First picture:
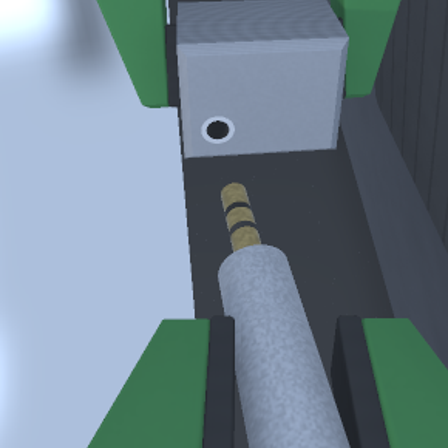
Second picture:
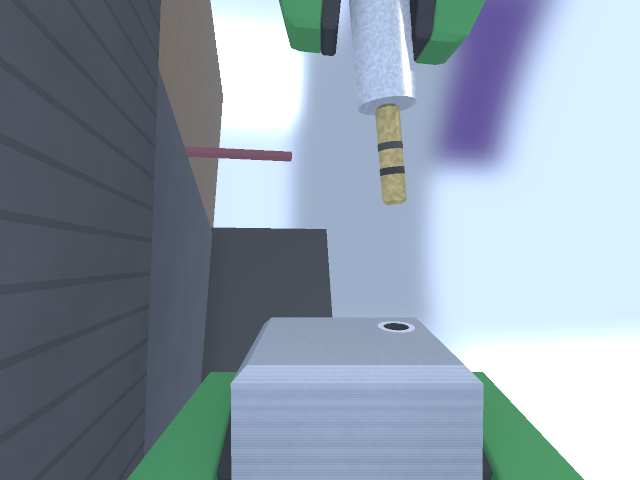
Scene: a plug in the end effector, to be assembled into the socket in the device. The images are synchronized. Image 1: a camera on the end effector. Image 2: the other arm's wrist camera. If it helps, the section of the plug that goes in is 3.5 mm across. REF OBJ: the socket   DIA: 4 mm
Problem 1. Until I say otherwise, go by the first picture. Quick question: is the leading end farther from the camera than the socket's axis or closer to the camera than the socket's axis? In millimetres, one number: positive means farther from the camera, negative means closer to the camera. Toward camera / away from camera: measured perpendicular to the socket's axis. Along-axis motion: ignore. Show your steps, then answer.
The first picture: leading end at (232, 190), socket at (217, 130)
The second picture: leading end at (394, 204), socket at (396, 326)
Let g be the gap along the axis, d the offset away from the first picture's camera, and s the offset to the right in the first picture
s ≈ 1.3 mm
In the first picture it looks 8.5 mm out along the axis: 0.59 g + 0.81 d - 0.01 s = 8.5
In the second picture it looks 17.1 mm out along the axis: 0.96 g + 0.27 d - 0.08 s = 17.1
Solving: g = 18.8 mm, d = -3.2 mm
Answer: -3.2

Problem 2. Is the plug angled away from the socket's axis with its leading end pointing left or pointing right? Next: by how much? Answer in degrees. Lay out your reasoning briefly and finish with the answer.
Leading end at (232, 190)
30 mm back along its center line: (289, 412)
If it were straight, that would be at (259, 422)
The difference has a component of 31.2 px right
At about 11.21 px/mm, that's 31.2 / 11.21 = 2.8 mm
Its back end leans asin(2.8 / 30) = 5° that way, so its leading end points left
Answer: Left, 5 degrees

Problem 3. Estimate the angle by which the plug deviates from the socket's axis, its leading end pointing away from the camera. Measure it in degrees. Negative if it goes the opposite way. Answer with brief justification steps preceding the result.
If it were straight, the plug would be seen about 43° from end-on
It's seen about 42° from end-on
Its back end leans 43 - 42 = 1° closer to the camera, so its leading end points farther from the camera
Answer: 1
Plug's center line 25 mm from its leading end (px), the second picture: (380, 26)
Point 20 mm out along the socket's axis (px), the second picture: (396, 198)
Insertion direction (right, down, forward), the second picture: [0.00, 1.00, 0.03]
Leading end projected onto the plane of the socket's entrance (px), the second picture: (394, 333)
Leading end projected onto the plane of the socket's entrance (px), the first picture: (223, 113)

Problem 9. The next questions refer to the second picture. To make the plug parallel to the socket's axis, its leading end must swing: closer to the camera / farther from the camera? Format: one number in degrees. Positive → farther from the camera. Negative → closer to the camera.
-3

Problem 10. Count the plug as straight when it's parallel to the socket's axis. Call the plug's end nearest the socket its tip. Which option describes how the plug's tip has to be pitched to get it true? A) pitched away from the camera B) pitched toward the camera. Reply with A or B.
B
